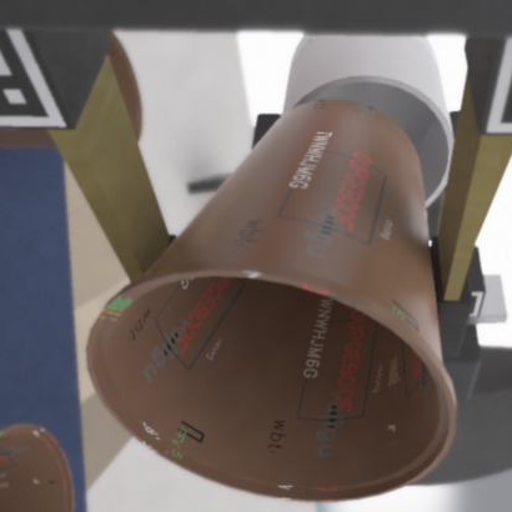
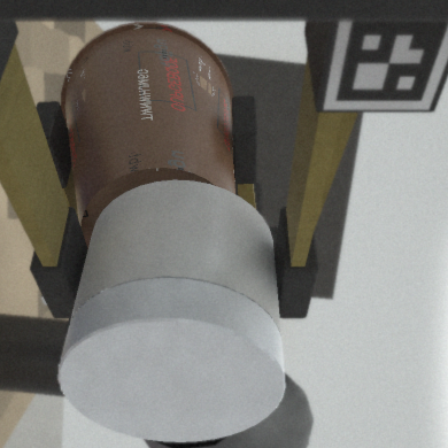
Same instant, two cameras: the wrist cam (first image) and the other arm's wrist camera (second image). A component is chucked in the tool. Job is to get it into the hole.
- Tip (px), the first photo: (340, 176)
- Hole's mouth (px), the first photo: (365, 159)
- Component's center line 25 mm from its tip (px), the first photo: (322, 237)
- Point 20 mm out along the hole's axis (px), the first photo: (366, 209)
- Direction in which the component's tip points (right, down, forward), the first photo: [0.13, -0.68, 0.72]
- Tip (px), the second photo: (160, 235)
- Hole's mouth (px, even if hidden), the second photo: (183, 253)
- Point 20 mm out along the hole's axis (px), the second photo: (187, 203)
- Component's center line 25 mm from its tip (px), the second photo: (155, 182)
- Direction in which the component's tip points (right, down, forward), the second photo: [0.14, 0.67, -0.73]
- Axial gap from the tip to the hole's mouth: 6.5 mm
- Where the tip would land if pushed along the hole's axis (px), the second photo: (158, 252)
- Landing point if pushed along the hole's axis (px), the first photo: (341, 161)

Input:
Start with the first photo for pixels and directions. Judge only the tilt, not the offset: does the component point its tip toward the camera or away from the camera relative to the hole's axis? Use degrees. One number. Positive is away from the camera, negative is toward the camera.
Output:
3

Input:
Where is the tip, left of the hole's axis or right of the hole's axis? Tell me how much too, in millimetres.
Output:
Left, 6.3 mm

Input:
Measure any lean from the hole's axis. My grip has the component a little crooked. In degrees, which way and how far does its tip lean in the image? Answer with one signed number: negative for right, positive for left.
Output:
-8°

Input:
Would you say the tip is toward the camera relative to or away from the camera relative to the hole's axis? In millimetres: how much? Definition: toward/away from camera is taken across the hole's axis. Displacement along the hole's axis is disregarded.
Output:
Away, 0.4 mm

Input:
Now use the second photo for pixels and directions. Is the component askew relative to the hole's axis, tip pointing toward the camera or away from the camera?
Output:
Toward
